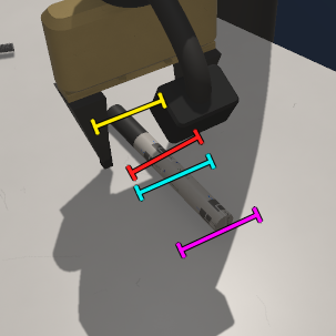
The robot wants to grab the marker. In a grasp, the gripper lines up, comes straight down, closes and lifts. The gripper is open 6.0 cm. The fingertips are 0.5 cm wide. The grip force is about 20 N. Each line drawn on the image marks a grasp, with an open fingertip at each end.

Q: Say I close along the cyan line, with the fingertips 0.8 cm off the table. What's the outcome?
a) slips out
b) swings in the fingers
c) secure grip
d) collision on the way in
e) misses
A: c
